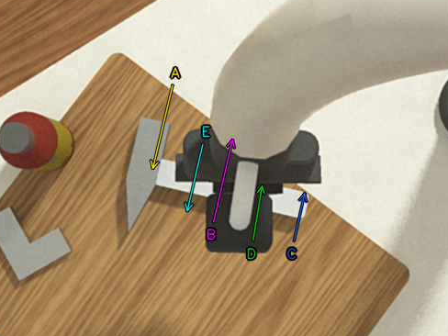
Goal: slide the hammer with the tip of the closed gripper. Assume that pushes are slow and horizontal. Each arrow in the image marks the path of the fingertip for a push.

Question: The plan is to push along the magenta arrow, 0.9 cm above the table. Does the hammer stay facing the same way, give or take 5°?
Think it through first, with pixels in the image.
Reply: The push goes from (213, 222) to (232, 139).
In the image, it goes mostly up.
The center of mass is at (152, 166).
The push's line passes right of the center of mass.
Pushing up, right of the center of mass, turns it counterclockwise.
Answer: No
